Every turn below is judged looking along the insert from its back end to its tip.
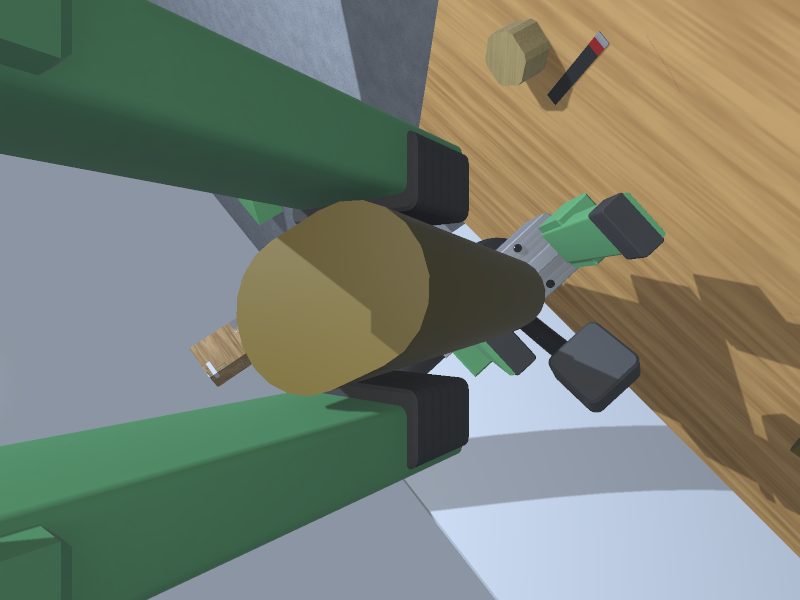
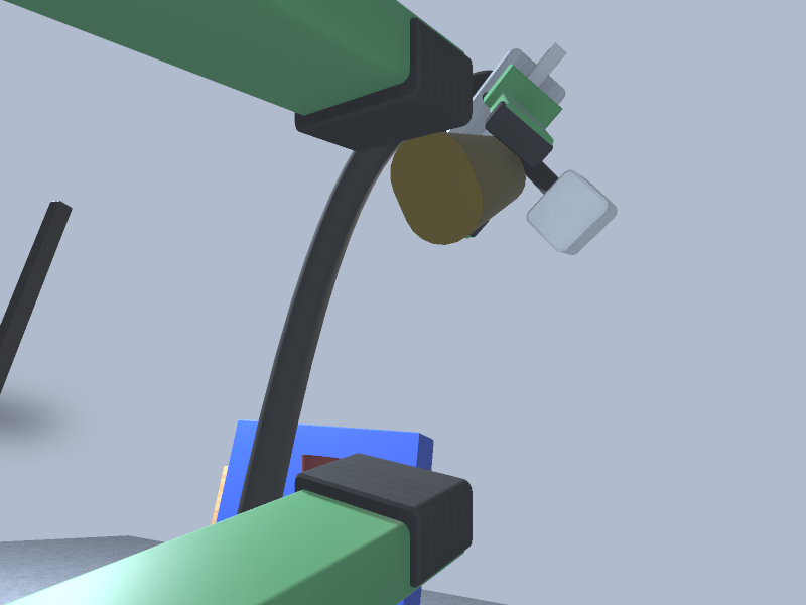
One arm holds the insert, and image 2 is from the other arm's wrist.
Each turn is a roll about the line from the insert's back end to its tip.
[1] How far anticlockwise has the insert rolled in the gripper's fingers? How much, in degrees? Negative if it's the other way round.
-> 25
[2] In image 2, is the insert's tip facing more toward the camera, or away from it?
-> toward
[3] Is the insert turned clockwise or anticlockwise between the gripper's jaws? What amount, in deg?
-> anticlockwise, 25°
